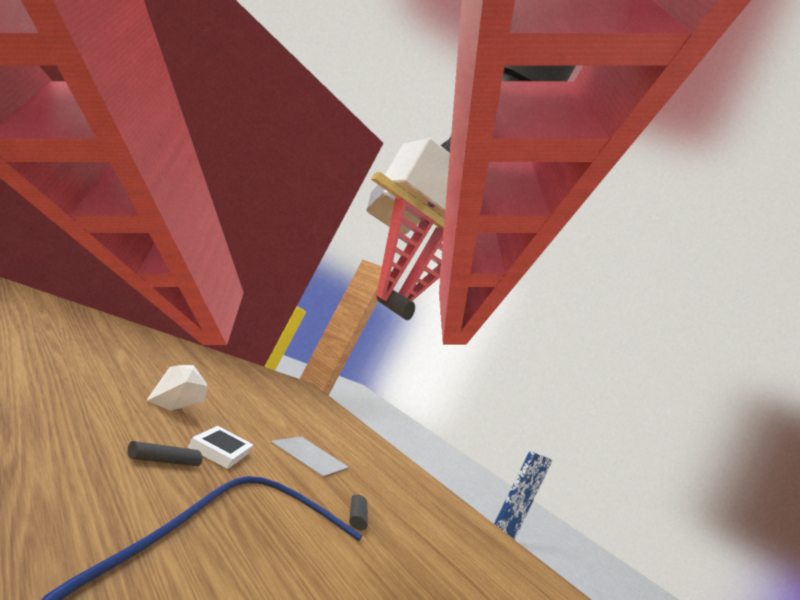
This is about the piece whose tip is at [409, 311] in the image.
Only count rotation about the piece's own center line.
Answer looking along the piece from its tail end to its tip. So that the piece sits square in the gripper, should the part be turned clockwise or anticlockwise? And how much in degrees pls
Anticlockwise, 19°
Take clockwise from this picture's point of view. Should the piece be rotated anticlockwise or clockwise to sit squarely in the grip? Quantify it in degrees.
Clockwise, 19°
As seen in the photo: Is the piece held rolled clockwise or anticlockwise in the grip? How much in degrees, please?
Anticlockwise, 19°
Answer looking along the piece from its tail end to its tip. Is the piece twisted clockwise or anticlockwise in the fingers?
Clockwise
